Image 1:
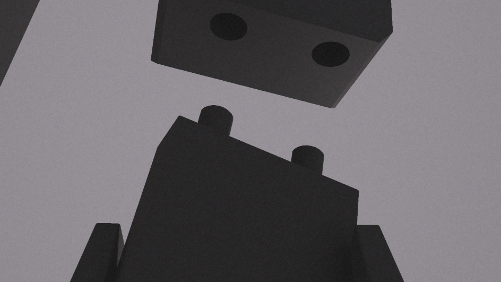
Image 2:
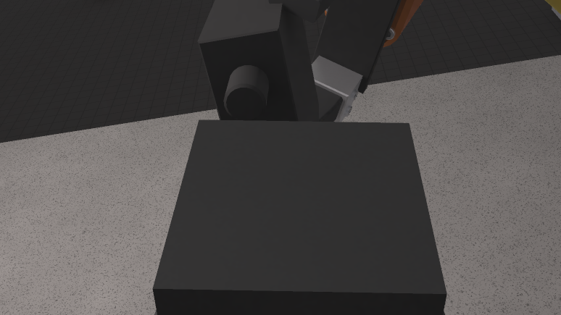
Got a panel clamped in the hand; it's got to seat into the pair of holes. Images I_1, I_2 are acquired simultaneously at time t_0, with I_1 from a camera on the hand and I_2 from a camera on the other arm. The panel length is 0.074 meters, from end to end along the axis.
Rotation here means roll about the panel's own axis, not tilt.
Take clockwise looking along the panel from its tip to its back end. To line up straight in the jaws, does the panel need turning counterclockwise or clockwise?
Clockwise

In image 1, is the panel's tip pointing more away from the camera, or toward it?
Away

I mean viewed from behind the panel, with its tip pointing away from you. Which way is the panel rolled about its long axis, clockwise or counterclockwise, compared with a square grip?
Clockwise
